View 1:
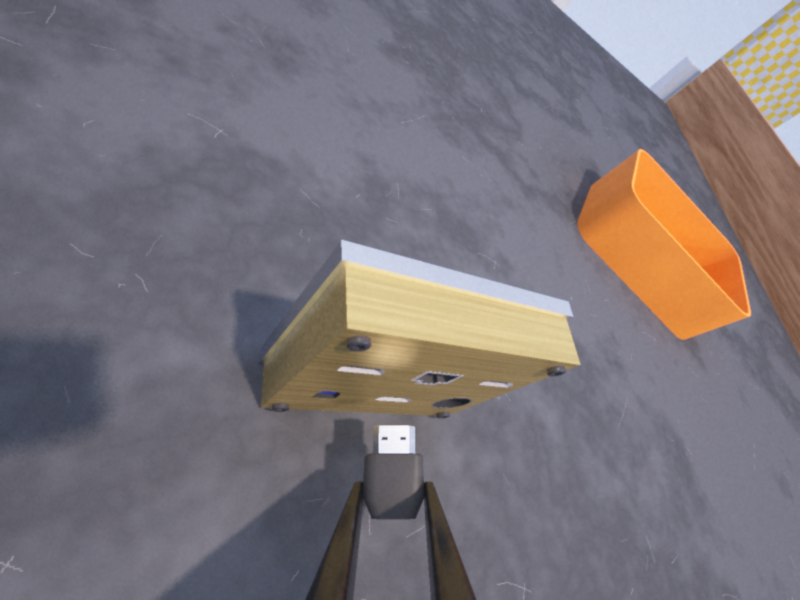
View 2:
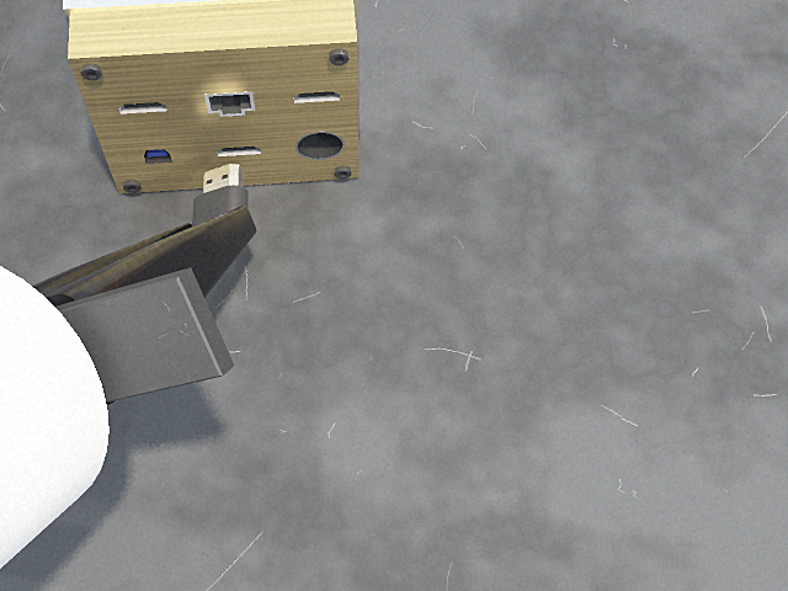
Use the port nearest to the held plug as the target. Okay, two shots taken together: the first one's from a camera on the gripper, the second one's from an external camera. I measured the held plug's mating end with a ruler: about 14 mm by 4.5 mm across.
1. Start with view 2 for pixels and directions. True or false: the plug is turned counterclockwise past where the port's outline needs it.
True

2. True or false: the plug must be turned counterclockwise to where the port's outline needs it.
False

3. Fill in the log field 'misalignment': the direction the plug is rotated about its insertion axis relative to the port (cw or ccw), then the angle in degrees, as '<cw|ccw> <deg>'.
ccw 31

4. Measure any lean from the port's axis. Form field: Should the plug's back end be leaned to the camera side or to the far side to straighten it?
The back end should be leaned 4° to the camera side.

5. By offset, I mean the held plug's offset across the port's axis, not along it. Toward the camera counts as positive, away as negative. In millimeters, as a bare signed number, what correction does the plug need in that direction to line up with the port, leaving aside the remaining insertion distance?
-6

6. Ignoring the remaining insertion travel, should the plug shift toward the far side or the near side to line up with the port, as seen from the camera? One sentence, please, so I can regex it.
It should shift toward the far side.

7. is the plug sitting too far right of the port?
no

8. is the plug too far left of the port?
yes

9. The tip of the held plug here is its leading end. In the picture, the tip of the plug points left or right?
right
